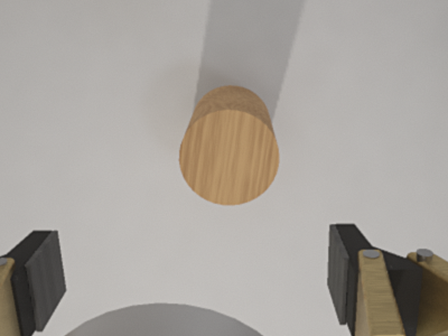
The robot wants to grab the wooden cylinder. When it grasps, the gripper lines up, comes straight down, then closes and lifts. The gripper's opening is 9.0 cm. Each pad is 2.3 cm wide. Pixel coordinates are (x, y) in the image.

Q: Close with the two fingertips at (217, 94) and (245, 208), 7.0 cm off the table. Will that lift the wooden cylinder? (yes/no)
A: yes
